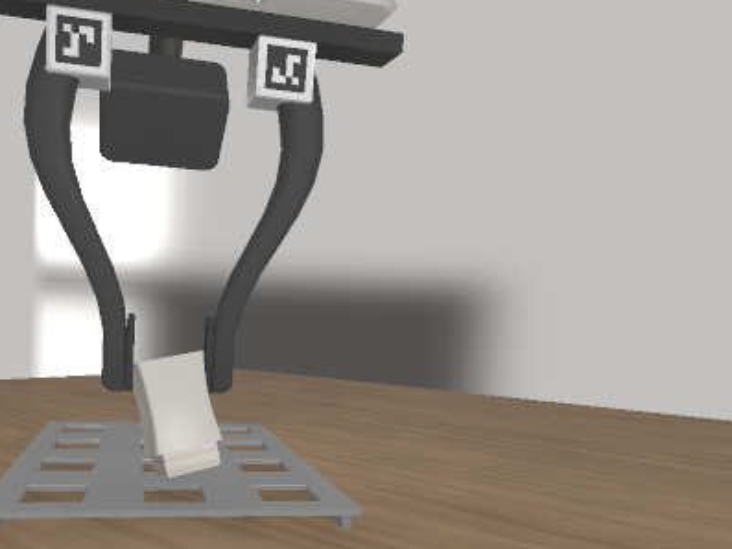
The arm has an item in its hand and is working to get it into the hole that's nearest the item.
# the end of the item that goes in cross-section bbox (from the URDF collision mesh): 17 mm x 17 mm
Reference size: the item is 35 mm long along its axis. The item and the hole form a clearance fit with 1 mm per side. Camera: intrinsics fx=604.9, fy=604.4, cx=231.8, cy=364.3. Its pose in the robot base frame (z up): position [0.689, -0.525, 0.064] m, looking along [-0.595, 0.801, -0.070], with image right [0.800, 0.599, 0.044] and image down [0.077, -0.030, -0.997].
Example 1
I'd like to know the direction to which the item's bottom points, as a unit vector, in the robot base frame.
[0.28, 0.05, -0.96]
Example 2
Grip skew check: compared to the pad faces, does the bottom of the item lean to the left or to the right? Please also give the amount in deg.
13° right
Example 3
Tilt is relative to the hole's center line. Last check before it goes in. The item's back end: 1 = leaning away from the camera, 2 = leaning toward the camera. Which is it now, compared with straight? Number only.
1
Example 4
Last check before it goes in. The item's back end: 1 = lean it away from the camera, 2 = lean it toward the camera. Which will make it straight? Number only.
2
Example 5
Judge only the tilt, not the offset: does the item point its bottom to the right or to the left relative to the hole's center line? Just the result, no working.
right
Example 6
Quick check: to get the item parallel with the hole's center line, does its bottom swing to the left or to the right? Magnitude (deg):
14° left
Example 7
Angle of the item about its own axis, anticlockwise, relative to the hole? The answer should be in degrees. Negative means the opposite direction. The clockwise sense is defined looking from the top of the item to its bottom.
11
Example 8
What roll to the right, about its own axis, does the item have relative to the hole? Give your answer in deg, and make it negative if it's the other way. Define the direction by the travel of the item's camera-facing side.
11
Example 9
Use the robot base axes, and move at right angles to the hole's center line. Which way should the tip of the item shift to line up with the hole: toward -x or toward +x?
-x
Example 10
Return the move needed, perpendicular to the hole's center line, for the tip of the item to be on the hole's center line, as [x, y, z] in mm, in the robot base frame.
[-8.0, 2.9, 0.0]
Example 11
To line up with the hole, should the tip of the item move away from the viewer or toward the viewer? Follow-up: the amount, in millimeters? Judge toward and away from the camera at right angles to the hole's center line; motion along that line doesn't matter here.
7.4 mm away
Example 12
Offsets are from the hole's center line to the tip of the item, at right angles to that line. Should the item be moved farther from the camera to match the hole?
Yes
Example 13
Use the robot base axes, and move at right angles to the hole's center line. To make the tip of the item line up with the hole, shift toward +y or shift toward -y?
+y
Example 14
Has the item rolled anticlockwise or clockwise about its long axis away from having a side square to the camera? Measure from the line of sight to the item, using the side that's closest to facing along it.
anticlockwise
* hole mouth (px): (173, 492)
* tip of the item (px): (187, 470)
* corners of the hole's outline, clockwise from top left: (143, 484), (199, 484), (206, 501), (144, 501)
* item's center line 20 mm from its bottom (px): (174, 408)
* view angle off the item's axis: 85°
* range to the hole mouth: 20.3 cm
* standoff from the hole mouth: 9.3 mm
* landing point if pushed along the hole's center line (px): (186, 499)
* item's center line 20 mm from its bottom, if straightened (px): (190, 407)
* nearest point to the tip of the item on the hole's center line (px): (174, 464)
